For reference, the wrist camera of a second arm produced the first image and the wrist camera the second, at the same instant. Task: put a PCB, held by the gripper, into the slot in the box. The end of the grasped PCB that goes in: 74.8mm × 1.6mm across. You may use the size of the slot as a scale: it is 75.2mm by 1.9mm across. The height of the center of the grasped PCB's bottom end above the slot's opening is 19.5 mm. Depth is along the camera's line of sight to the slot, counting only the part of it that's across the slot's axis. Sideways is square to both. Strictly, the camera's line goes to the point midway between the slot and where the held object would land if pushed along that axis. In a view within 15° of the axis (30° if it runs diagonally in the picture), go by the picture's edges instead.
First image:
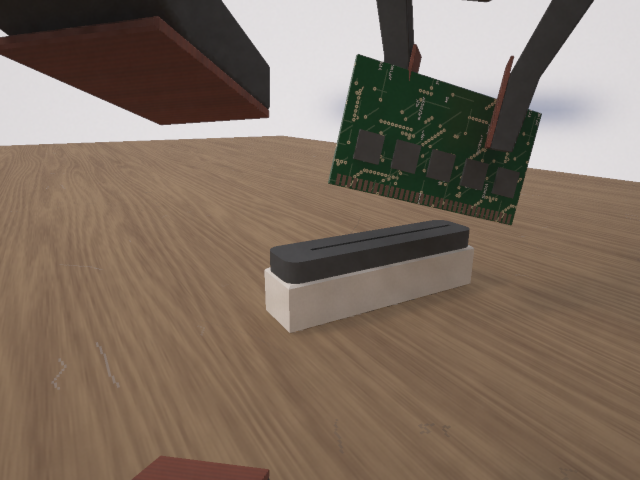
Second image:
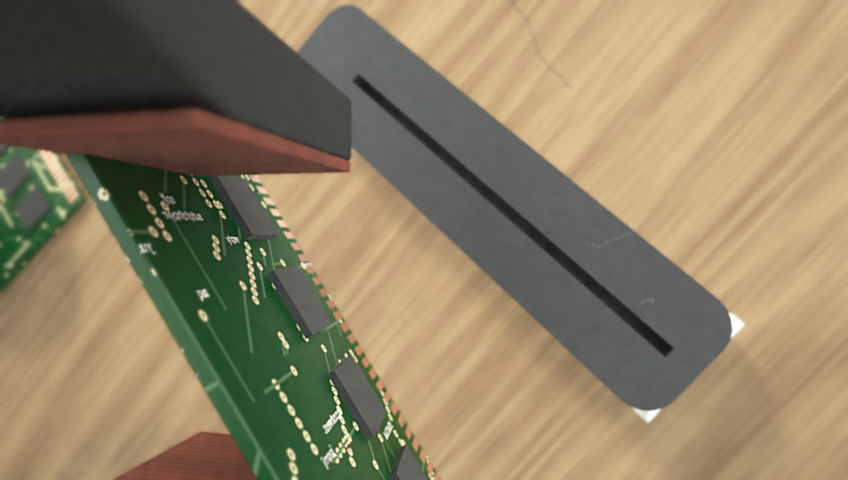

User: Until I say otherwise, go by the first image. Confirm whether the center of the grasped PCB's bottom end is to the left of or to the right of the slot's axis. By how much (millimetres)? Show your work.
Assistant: Leading end at [425, 205], slot at [387, 236]
Gap along the axis ≈ 19.5 mm
Pushed straight in, it lands at [421, 256]
Its miss has a component of 35.4 px right
Scale that way ≈ 2.52 px/mm
Offset = 35.4 / 2.52 = 14.0 mm
=> Right, 14.0 mm

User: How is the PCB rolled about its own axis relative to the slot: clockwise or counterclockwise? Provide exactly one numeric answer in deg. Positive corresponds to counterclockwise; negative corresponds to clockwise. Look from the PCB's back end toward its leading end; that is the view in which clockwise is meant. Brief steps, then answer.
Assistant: Across its leading end, its midline runs from [332, 184] to [506, 224]
Matched to the slot, that would run from [345, 187] to [487, 220]
So it's rolled about 16° clockwise
=> -16

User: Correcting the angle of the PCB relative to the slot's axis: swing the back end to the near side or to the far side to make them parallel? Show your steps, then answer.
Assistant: If it were straight, the PCB would be seen about 78° from end-on
It's seen about 91° from end-on
Its back end leans 91 - 78 = 13° to the far side, so its leading end points to the near side
=> Near side

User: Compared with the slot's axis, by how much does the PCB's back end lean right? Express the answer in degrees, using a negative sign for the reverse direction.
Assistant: 10

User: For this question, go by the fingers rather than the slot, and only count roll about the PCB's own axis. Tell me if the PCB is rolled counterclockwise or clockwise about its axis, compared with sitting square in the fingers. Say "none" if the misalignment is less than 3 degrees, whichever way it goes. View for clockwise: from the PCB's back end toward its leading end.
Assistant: Counterclockwise

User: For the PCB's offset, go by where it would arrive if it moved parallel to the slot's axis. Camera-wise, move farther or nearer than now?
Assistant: Farther

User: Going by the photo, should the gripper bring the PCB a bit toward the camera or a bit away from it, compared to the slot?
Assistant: A bit away from the camera, 24.4 mm.

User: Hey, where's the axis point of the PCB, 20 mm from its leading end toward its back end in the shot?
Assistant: [439, 150]

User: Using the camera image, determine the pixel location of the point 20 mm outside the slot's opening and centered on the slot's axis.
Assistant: [389, 190]

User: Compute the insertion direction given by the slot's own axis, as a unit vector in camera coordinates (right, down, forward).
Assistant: [0.00, 0.96, 0.30]

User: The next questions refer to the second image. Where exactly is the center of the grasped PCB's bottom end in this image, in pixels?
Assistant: [318, 285]

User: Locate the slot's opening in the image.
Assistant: [493, 198]

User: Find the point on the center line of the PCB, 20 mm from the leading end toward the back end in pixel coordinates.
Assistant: [274, 300]

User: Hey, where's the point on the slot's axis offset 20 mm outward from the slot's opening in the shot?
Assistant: [463, 170]

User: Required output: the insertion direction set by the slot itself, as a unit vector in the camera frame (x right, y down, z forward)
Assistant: [0.33, 0.15, 0.93]

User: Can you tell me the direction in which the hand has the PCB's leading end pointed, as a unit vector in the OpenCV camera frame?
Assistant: [0.09, 0.00, 1.00]

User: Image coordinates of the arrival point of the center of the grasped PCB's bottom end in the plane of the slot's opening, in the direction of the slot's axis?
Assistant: [370, 292]
